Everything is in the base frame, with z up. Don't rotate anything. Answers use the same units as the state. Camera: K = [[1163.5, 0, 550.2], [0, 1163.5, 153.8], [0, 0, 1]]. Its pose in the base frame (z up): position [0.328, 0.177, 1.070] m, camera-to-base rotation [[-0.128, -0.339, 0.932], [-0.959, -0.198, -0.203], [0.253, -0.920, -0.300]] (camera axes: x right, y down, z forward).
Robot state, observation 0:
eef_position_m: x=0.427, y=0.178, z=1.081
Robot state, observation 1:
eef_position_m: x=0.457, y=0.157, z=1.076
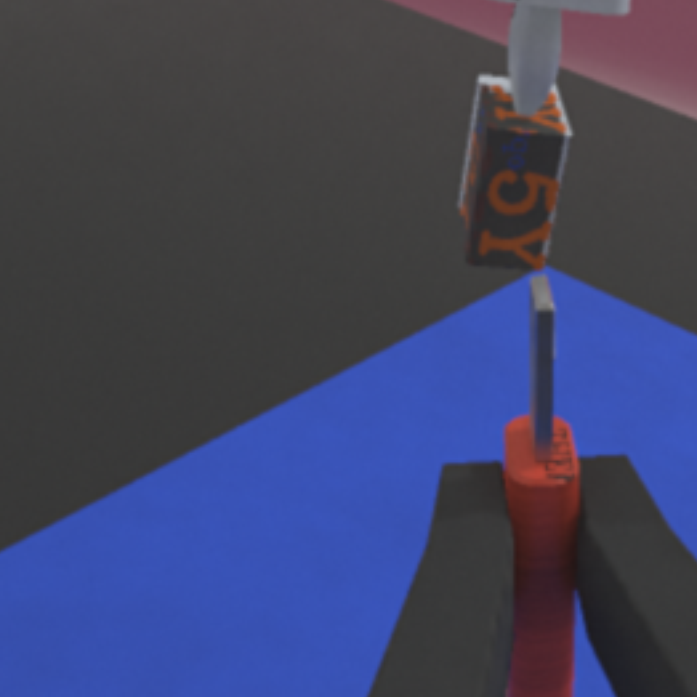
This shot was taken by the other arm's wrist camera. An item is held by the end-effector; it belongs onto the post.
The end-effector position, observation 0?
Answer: x=0.427, y=0.178, z=1.081
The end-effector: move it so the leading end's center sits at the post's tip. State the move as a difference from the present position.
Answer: x=-0.012, y=-0.004, z=-0.001
